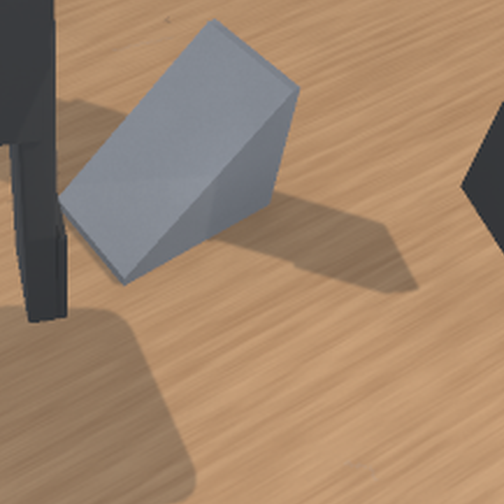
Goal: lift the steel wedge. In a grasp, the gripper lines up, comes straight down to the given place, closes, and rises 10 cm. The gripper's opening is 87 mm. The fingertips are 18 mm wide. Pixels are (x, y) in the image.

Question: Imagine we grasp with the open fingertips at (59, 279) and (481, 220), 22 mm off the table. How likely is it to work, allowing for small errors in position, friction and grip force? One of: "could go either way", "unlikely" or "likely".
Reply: unlikely
